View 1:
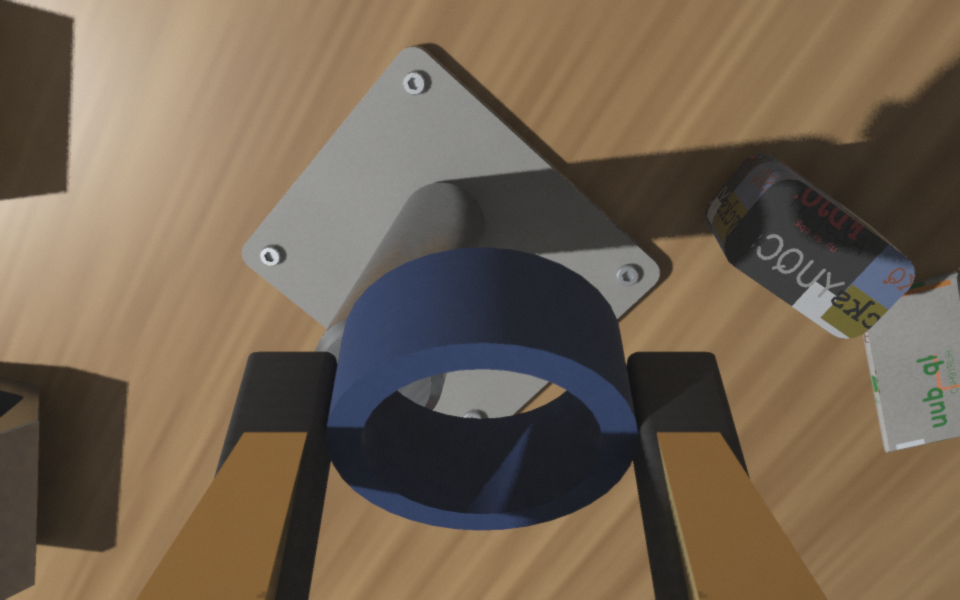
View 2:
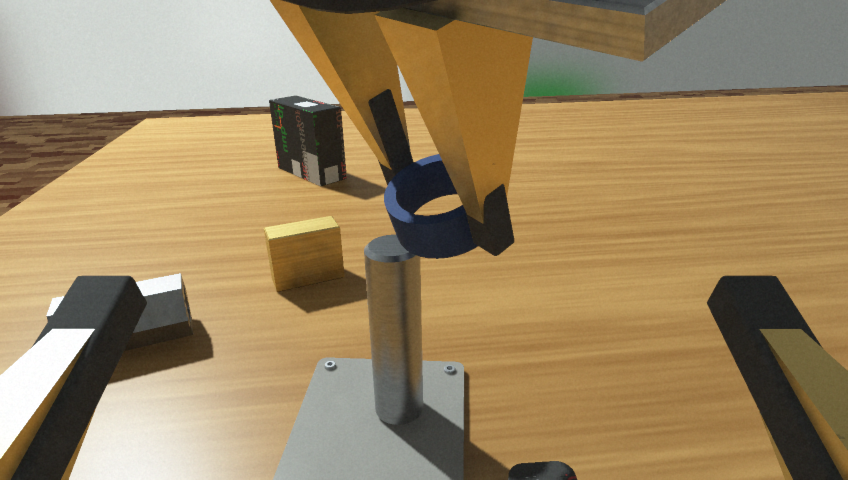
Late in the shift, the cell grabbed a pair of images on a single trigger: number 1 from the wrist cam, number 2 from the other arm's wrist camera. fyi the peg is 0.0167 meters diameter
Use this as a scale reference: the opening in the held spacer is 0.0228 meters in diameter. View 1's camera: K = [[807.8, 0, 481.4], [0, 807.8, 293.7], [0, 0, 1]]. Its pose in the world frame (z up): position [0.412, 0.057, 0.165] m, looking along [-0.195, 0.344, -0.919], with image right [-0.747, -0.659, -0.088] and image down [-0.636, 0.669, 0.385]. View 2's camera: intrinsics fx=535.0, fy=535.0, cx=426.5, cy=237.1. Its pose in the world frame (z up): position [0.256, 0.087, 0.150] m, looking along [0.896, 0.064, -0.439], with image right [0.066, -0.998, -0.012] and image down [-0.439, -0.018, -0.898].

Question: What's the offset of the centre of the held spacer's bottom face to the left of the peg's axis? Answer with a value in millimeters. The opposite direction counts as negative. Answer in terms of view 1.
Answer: -10.6
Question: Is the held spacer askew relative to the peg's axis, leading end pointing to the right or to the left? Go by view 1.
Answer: Left
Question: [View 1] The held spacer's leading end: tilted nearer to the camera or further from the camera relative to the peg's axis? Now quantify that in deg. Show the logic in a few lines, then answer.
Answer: Leading end at x=481, y=351
10 mm back along its center line: x=481, y=427
If it were straight, that would be at x=472, y=399
The difference has a component of 27.9 px further from the camera
At about 9.0 px/mm, that's 27.9 / 9.0 = 3.1 mm
Its back end leans asin(3.1 / 10) = 18° that way, so its leading end points nearer to the camera
Final answer: Nearer, 18°
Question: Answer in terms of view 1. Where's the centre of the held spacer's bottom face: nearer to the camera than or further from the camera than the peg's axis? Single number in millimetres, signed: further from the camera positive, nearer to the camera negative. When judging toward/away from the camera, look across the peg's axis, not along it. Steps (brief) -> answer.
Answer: View 1: leading end at x=481, y=351, peg at x=375, y=380
View 2: leading end at x=447, y=221, peg at x=391, y=244
Let g be the gap along the axis, d the offset away from view 1's camera, and s the offset to the right in view 1
s ≈ 10.6 mm
In view 1 it looks -7.1 mm out along the axis: 0.52 g + 0.85 d - 0.09 s = -7.1
In view 2 it looks 5.9 mm out along the axis: 0.89 g - 0.12 d - 0.43 s = 5.9
Solving: g = 10.0 mm, d = -13.3 mm
Final answer: -13.3
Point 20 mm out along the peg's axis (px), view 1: x=333, y=476
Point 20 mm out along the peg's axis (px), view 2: x=389, y=180
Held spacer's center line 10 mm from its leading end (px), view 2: x=439, y=193
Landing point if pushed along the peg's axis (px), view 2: x=447, y=252
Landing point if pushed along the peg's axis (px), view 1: x=489, y=313
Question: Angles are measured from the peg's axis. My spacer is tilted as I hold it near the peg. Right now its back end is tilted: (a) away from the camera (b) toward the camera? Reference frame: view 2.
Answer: b
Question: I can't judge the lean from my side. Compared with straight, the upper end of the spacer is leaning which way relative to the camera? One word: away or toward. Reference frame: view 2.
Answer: toward
